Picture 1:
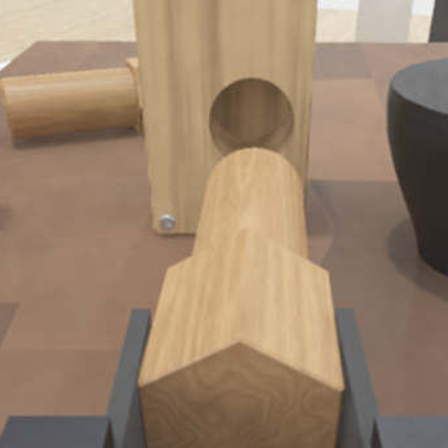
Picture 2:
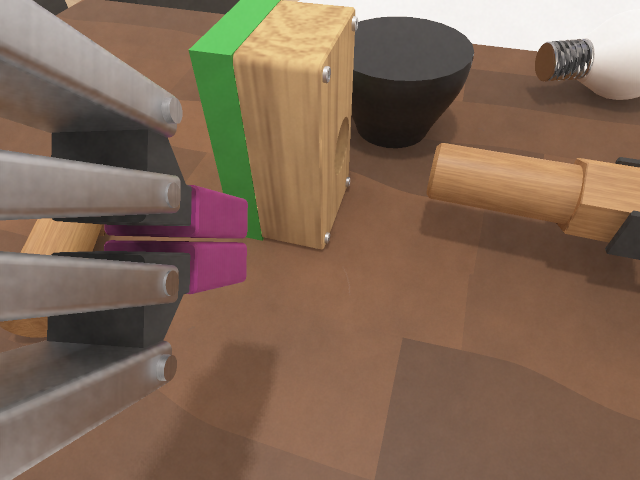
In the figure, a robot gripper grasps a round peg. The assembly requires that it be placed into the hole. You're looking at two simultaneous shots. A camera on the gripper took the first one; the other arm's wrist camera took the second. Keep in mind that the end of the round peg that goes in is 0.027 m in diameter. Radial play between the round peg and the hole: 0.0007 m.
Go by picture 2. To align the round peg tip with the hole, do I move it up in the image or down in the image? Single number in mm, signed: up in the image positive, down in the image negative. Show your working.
Tip at (431, 170), hole at (341, 146)
Gap along the axis ≈ 44.8 mm
Pushed straight in, it lands at (341, 155)
Its miss has a component of 9.0 px down in the image
Scale that way ≈ 2.05 px/mm
Offset = 9.0 / 2.05 = 4.4 mm
Final answer: 4.4
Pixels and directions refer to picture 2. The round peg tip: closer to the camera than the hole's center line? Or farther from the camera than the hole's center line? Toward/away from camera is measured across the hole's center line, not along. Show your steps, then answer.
Picture 2: tip at (431, 170), hole at (341, 146)
Picture 1: tip at (254, 193), hole at (251, 123)
Let g be the gap along the axis, d the offset away from picture 2's camera, and s the offset downward in picture 2
s ≈ 4.4 mm
In picture 2 it looks 44.7 mm out along the axis: 0.98 g + 0.18 d = 44.7
In picture 1 it looks 0.1 mm across the axis (right is positive): 0.76 d - 0.65 s = 0.1
Solving: g = 44.9 mm, d = 3.9 mm
Final answer: farther
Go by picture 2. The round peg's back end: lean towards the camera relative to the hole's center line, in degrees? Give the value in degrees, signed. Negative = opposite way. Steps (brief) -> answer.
Tip at (431, 170)
50 mm back along its center line: (541, 189)
If it were straight, that would be at (540, 188)
The difference has a component of 1.0 px closer to the camera
At about 0.56 px/mm, that's 1.0 / 0.56 = 1.8 mm
Its back end leans asin(1.8 / 50) = 2° that way, so its tip points farther from the camera
Final answer: 2
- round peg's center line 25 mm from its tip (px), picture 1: (252, 231)
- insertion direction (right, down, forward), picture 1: [0.00, -0.62, 0.78]
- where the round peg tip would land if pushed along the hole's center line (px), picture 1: (252, 141)
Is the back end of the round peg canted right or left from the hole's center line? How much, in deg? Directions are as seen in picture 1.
2° left
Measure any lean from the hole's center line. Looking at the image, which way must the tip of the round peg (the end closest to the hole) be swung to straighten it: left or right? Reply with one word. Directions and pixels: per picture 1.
left
